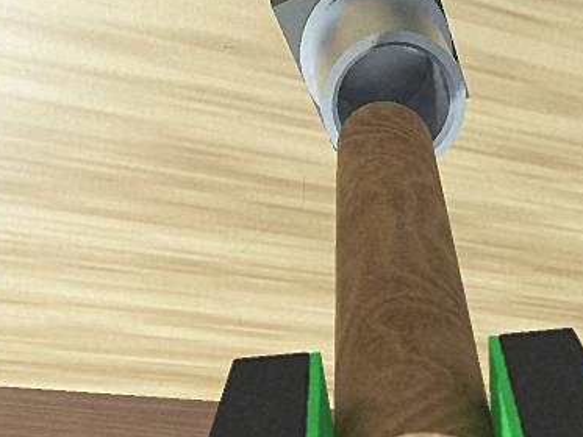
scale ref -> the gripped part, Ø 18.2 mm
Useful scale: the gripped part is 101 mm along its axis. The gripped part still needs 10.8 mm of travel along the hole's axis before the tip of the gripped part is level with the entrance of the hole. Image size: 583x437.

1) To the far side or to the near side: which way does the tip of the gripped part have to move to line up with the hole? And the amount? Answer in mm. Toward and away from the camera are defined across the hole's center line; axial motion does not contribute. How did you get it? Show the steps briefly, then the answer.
Tip at (385, 151), hole at (395, 107)
Gap along the axis ≈ 10.8 mm
Pushed straight in, it lands at (376, 125)
Its miss has a component of 10.6 px to the far side
Scale that way ≈ 5.0 px/mm
Offset = 10.6 / 5.0 = 2.1 mm
So: near side, 2.1 mm

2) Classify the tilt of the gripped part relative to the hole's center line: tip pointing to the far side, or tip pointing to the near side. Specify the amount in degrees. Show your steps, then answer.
Tip at (385, 151)
50 mm back along its center line: (397, 275)
If it were straight, that would be at (434, 307)
The difference has a component of 39.9 px to the near side
At about 5.56 px/mm, that's 39.9 / 5.56 = 7.2 mm
Its rear end leans asin(7.2 / 50) = 8° that way, so its tip points to the far side
So: far side, 8°

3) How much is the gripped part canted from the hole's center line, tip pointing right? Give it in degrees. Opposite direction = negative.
4
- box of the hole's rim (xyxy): [337, 47, 450, 161]
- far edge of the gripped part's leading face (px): (400, 195)
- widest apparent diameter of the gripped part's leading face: 97 px
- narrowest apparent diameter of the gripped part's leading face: 95 px
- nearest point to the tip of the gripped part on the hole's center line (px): (404, 132)
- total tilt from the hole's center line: 9°
